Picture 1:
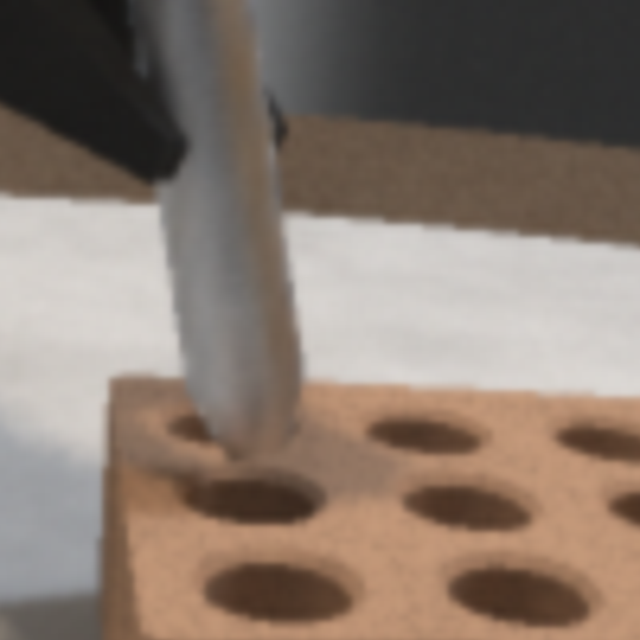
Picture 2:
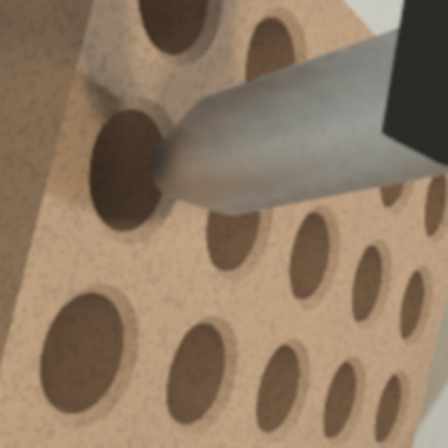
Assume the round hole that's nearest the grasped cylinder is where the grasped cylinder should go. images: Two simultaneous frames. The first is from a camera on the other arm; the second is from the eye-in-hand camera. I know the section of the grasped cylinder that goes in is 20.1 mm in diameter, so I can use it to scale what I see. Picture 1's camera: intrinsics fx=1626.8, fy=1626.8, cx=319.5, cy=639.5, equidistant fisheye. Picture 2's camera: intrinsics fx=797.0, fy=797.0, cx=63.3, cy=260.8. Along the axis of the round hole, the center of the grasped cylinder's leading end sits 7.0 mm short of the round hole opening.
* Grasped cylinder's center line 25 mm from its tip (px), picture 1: (234, 306)
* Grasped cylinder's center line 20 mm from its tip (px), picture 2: (263, 144)
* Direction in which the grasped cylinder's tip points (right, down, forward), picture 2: [-0.61, 0.11, 0.79]
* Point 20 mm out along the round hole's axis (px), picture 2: (232, 180)

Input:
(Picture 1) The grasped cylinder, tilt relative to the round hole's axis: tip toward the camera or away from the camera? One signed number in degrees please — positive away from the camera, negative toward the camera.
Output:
-11

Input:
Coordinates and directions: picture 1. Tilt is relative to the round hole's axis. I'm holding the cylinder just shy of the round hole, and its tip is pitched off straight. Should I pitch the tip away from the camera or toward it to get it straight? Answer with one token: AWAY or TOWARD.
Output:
AWAY
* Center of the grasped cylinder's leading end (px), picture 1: (255, 452)
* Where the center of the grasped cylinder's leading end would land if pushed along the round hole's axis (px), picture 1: (252, 491)

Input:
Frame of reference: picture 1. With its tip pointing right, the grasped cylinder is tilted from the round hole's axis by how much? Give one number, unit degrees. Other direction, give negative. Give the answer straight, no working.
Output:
13

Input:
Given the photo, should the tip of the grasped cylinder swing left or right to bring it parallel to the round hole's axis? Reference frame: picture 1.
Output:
Left

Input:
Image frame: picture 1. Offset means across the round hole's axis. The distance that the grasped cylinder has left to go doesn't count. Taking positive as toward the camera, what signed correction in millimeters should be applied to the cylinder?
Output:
+1.2 mm

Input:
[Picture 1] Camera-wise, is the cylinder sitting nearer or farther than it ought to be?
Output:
farther
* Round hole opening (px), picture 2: (138, 171)
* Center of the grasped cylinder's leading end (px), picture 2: (172, 169)
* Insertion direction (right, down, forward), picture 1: [-0.10, 0.88, 0.46]
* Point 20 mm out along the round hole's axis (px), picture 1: (260, 382)
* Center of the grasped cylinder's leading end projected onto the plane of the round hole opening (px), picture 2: (141, 166)
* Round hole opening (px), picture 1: (250, 493)
